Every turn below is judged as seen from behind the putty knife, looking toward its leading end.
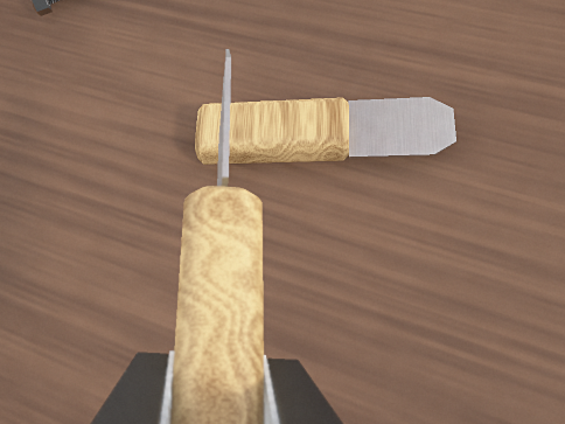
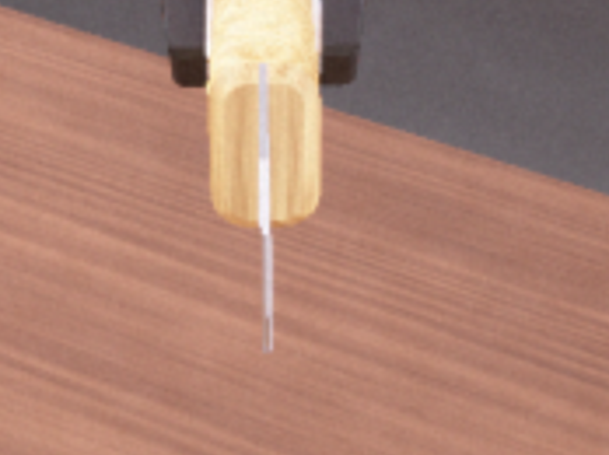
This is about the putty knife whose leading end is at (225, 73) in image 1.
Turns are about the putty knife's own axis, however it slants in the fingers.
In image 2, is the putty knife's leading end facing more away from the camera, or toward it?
toward
